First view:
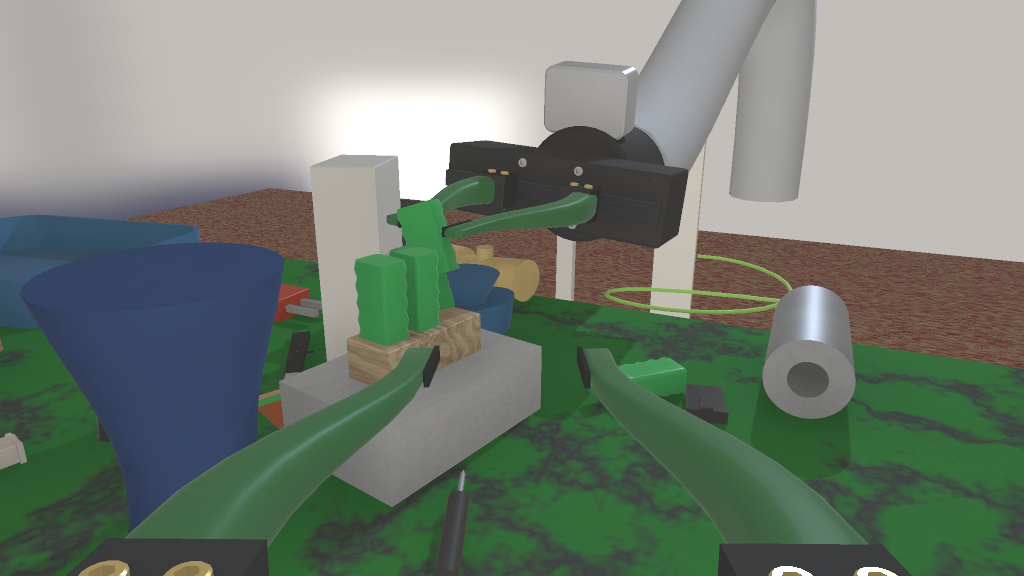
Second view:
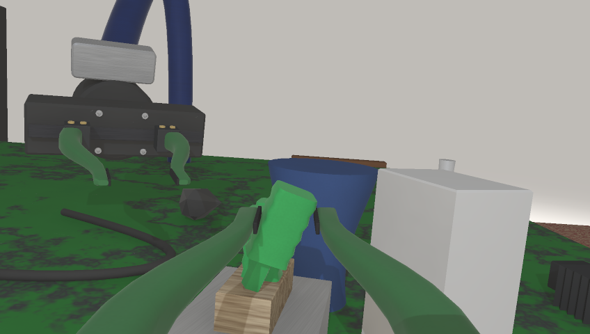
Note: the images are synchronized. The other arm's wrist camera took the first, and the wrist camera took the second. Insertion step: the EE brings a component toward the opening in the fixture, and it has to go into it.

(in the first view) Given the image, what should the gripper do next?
Swing the component's upper end 14 degrees right and 15 degrees closer to the camera, pivoting on its lower end. Turn it 22 degrees clockwise, as seen from its upper end. Move the component 1 mm left and 1 mm closer to the camera. Then push it straight in.
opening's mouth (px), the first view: x=445, y=311
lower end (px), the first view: x=447, y=307
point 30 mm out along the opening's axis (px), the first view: x=443, y=240
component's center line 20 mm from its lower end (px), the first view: x=434, y=260
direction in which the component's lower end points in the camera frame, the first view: [0.27, 0.96, 0.08]
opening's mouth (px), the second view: x=252, y=289
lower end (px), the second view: x=251, y=288
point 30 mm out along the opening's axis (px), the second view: x=256, y=216
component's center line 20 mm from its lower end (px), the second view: x=271, y=244
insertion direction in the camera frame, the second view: [-0.07, 0.99, 0.14]
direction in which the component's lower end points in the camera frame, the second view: [-0.41, 0.89, 0.20]
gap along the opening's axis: 1 mm
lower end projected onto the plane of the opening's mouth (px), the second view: x=251, y=291
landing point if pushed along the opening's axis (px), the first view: x=447, y=310
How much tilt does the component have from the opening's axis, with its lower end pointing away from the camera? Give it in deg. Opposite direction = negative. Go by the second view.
6
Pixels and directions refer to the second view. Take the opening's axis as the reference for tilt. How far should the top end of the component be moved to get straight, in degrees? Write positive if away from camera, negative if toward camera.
+6°
